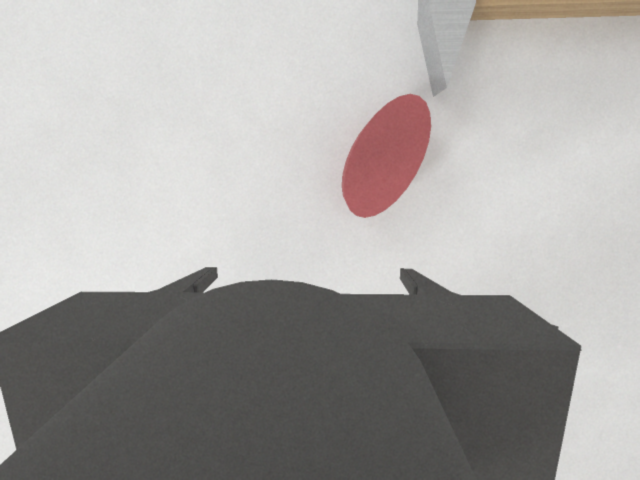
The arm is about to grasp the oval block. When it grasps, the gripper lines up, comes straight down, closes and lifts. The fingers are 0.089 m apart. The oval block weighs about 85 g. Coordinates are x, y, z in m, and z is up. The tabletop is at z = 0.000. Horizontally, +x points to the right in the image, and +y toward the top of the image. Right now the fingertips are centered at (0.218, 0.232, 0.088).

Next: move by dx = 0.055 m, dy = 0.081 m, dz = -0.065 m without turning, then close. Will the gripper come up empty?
Yes.

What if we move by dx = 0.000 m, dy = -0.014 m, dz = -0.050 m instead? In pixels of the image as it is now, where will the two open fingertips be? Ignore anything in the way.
(245, 268) and (382, 269)

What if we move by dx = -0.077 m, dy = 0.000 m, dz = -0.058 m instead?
(134, 243) and (265, 244)
